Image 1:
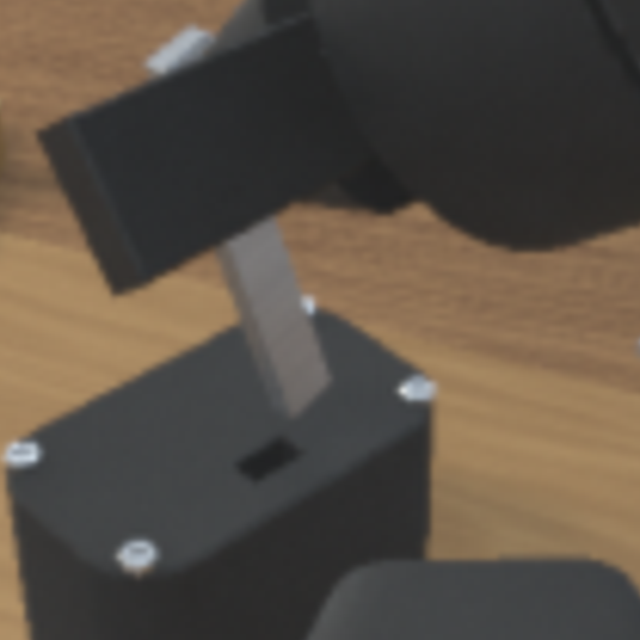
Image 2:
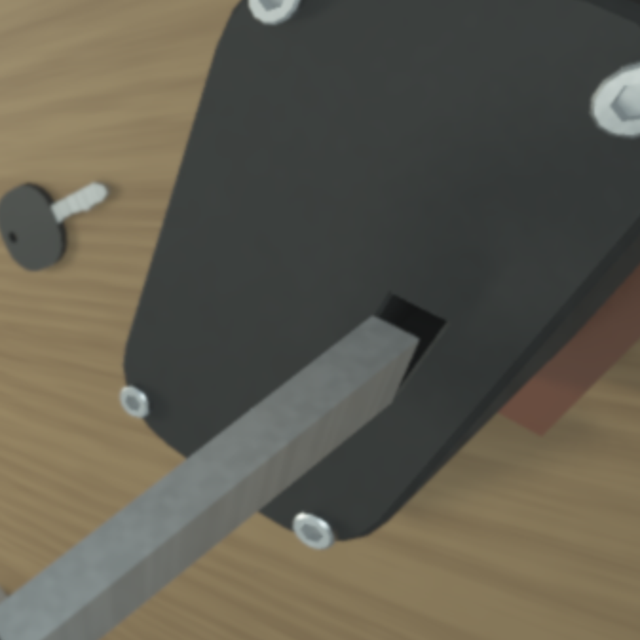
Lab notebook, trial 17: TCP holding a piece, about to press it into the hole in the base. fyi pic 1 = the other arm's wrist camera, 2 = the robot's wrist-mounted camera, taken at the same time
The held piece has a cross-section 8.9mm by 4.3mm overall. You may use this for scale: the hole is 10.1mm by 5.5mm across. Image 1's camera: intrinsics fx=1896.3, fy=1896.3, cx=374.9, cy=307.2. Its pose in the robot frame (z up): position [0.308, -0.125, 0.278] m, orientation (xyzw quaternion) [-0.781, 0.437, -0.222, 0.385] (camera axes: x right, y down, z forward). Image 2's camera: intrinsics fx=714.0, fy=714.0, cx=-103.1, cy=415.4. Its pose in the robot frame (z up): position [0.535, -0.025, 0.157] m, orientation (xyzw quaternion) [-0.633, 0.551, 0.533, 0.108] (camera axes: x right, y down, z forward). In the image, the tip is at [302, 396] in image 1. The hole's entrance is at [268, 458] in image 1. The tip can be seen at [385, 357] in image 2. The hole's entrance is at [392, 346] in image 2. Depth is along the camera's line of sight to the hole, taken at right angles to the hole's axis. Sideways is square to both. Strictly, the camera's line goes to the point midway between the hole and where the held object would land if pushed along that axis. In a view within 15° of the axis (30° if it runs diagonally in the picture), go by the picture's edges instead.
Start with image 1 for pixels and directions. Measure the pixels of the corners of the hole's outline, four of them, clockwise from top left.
[232, 463], [281, 435], [304, 452], [254, 481]
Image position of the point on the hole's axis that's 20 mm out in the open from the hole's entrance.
[265, 357]
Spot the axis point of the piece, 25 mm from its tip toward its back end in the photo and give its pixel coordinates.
[261, 280]
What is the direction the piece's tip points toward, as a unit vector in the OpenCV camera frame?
[0.22, 0.70, 0.68]
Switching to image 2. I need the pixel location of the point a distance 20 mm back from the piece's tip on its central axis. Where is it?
[229, 481]
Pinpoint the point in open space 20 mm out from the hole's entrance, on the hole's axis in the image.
[285, 432]
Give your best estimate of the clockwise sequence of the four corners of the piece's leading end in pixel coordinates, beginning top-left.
[379, 318], [416, 337], [391, 394], [358, 375]
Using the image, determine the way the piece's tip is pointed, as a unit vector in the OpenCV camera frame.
[0.81, -0.56, 0.18]
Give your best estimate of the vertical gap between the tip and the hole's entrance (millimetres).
10.5
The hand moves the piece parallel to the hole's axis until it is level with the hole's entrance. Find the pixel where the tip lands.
[440, 313]
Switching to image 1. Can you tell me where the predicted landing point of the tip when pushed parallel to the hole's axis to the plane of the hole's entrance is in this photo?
[303, 447]
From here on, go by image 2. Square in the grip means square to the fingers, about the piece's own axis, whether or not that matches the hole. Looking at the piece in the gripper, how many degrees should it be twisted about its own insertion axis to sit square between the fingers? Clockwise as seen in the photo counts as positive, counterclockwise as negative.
-6°
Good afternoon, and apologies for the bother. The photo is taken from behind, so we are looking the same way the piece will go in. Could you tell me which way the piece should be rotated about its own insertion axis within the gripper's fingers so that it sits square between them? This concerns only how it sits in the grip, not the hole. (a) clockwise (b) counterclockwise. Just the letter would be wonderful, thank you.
b
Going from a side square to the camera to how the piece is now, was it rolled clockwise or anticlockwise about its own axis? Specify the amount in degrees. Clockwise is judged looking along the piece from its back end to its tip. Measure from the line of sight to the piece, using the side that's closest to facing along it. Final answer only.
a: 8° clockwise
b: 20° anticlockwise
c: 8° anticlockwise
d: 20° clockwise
b
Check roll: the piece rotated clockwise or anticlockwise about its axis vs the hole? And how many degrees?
5° anticlockwise
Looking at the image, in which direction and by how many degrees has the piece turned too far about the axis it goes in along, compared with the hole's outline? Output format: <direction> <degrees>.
counterclockwise 5
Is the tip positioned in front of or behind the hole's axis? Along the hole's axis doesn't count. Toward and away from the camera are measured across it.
In front
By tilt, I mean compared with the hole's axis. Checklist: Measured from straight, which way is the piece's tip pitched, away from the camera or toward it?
The tip is pitched 15° toward the camera.
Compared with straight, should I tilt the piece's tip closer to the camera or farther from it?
Farther from the camera.
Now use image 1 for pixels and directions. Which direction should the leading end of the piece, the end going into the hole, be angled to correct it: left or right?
left
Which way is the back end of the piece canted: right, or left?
It's canted left.
